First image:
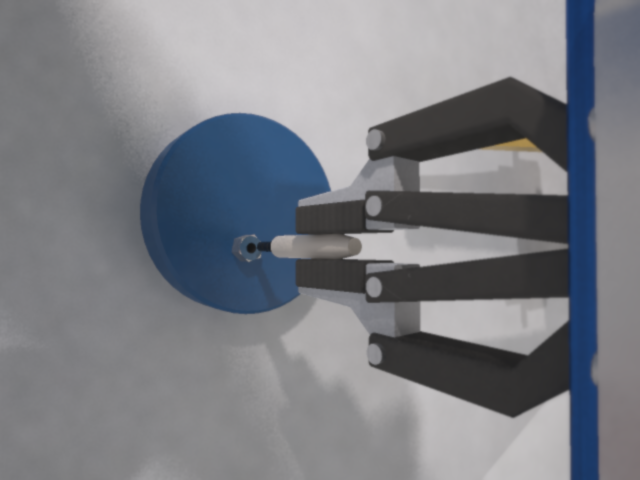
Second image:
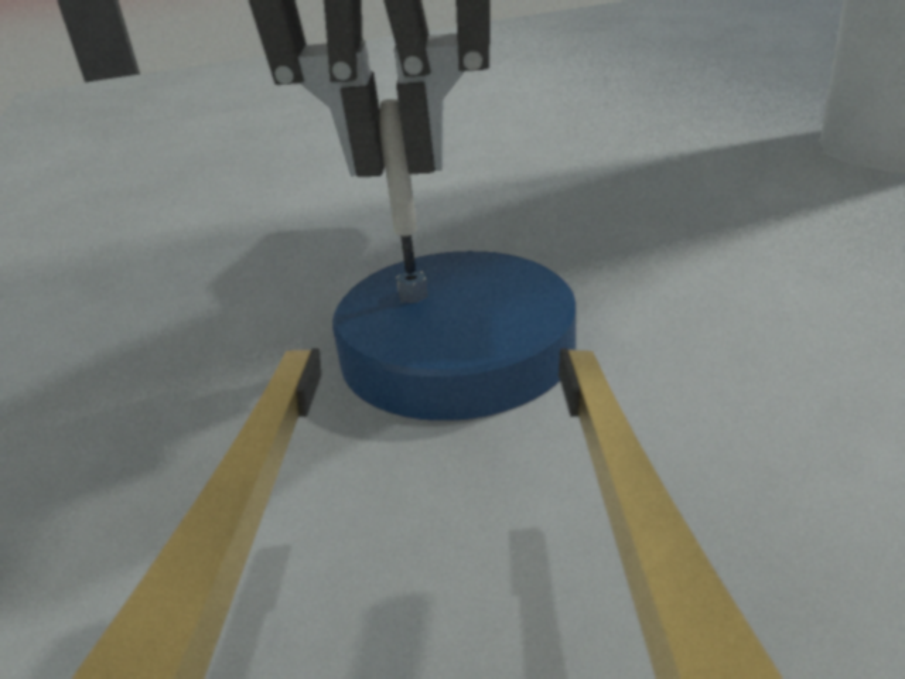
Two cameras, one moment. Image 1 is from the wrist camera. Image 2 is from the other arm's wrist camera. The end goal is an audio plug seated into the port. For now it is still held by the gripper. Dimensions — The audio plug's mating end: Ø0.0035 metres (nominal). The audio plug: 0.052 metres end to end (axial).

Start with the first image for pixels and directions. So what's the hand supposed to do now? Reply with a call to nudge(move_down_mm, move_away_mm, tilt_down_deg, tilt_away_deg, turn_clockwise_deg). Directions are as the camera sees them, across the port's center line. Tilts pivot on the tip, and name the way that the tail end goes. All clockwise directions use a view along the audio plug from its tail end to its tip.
nudge(0.5, -2.1, 0, 0, 0)

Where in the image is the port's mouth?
(251, 248)

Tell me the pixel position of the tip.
(260, 246)

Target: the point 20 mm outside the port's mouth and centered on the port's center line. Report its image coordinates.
(279, 248)

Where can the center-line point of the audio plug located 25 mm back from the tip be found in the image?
(298, 246)

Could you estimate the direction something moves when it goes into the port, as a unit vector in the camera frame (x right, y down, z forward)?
[-0.57, 0.01, 0.82]

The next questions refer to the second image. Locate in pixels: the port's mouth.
(411, 277)

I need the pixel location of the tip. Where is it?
(410, 272)

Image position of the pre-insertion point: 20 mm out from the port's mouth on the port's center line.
(403, 218)

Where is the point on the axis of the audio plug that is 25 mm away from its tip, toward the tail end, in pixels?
(401, 196)

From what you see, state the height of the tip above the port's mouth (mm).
3.0 mm

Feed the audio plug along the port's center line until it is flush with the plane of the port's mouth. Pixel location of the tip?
(411, 280)

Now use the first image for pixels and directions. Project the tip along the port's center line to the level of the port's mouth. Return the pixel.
(256, 246)
